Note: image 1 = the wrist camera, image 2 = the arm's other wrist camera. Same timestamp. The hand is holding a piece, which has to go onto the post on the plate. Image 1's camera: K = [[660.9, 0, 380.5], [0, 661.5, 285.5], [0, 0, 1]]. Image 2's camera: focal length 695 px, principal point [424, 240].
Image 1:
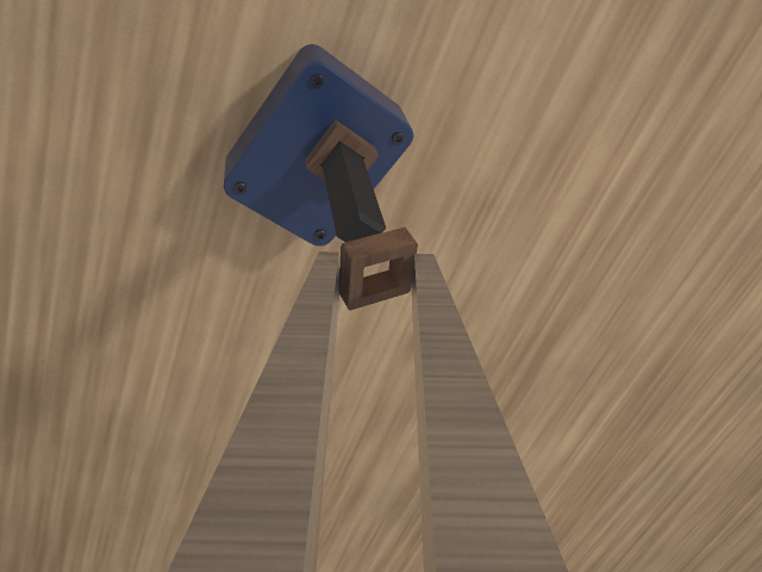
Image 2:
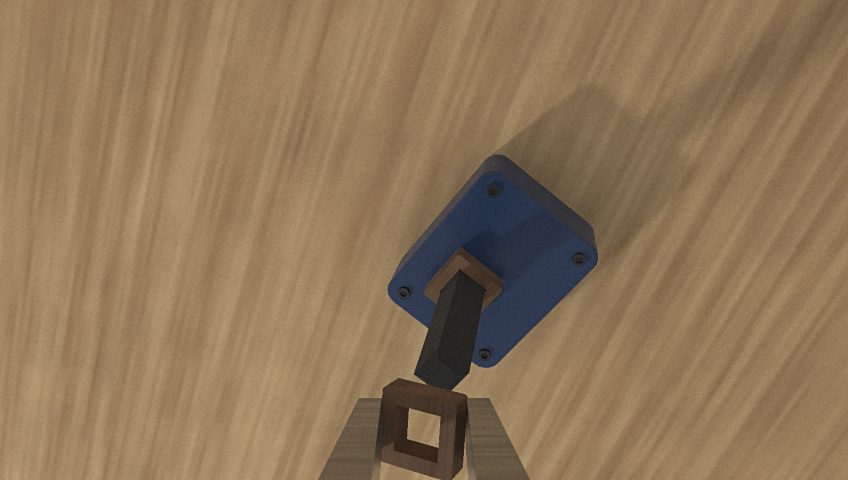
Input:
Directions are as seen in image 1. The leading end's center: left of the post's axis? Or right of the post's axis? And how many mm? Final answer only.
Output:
1 mm right
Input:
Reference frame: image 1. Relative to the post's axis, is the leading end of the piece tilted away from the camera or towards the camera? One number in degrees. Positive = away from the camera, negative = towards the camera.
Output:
-16
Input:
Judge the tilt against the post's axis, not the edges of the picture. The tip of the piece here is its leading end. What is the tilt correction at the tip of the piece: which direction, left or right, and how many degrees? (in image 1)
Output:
Right, 14°
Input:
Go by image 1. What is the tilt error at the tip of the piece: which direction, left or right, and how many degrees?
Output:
Left, 14°
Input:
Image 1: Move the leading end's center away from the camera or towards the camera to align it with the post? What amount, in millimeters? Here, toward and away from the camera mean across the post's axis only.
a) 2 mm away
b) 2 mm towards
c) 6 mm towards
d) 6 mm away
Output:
a
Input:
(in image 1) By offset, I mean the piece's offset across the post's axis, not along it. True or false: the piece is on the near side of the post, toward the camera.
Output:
True
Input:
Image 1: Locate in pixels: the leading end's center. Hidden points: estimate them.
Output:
[371, 260]
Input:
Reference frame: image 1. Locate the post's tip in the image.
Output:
[362, 235]
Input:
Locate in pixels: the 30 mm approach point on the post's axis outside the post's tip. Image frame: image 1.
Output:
[379, 300]
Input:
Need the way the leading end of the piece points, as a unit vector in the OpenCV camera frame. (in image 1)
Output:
[-0.43, -0.67, 0.60]
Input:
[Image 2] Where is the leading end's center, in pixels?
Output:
[429, 422]
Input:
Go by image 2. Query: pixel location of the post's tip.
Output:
[440, 376]
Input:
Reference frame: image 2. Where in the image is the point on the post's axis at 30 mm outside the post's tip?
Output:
[419, 458]
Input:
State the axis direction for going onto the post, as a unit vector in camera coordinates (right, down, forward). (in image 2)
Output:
[0.16, -0.36, 0.92]
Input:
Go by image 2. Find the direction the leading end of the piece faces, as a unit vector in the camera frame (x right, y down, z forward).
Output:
[0.44, -0.14, 0.89]
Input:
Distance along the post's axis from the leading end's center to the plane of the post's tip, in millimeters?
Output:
16 mm
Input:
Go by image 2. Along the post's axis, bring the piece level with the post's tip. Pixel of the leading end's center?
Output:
[439, 383]
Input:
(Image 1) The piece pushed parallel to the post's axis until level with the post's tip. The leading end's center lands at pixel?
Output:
[362, 229]
